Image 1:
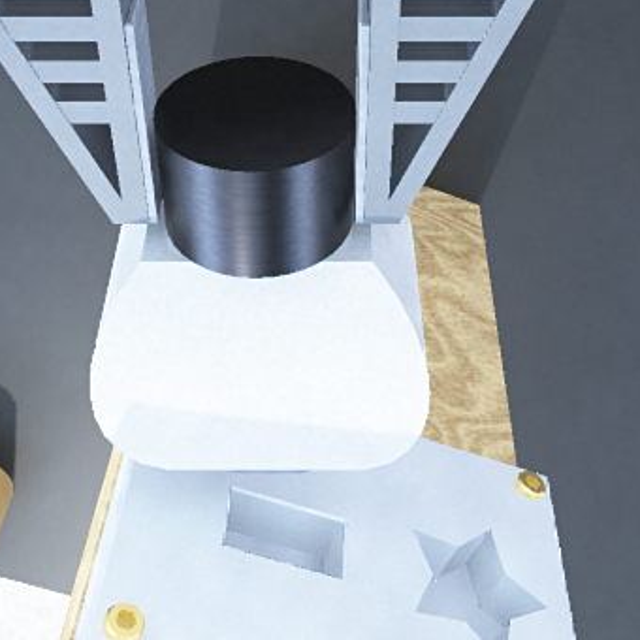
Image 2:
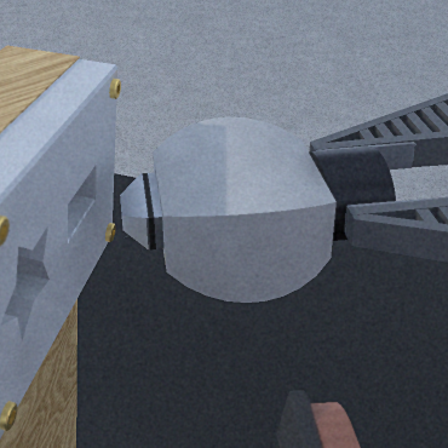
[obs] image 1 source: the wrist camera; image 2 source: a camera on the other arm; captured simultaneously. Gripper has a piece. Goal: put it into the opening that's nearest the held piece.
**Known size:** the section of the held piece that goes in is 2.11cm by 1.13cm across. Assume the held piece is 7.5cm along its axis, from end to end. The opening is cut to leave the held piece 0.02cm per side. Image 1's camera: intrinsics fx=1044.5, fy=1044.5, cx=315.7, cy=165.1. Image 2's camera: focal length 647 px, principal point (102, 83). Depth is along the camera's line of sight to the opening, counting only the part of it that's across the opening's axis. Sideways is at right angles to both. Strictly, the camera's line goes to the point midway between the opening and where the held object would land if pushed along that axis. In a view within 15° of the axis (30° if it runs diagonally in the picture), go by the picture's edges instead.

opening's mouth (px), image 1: (287, 532)
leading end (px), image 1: (270, 460)
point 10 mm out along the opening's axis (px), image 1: (307, 496)
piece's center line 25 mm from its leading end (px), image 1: (266, 364)
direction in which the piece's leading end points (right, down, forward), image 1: [0.00, 0.78, 0.62]
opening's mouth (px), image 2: (82, 201)
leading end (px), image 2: (121, 212)
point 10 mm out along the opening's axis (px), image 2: (116, 209)
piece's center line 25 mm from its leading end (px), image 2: (206, 205)
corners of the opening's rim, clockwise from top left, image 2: (96, 165), (95, 199), (68, 241), (68, 204)
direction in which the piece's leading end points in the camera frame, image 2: [-1.00, 0.09, 0.02]
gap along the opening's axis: 9.6 mm
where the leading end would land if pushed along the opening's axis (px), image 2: (90, 205)
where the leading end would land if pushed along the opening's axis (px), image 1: (252, 495)
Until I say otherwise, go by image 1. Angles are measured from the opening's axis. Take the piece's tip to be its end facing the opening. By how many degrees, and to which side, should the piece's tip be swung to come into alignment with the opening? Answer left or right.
17.2 degrees, left
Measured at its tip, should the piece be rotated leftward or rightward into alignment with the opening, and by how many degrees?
Leftward, 17.2°
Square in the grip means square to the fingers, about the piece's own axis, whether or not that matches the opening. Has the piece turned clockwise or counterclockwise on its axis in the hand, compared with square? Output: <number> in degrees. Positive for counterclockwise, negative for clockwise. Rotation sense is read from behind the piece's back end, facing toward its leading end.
0.0
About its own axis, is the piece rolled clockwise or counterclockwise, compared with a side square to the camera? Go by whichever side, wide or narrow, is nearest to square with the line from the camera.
clockwise
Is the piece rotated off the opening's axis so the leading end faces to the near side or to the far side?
far side
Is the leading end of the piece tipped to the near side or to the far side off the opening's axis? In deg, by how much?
12.7° to the far side
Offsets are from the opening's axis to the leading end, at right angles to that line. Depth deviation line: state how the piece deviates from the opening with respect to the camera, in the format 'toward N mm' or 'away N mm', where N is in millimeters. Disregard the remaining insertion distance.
away 3.3 mm
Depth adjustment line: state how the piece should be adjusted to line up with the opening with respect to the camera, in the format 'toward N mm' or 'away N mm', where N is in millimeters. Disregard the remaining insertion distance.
toward 3.3 mm
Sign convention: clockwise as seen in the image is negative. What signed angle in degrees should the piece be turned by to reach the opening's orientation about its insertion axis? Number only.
-4.0
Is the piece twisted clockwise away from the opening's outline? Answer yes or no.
No
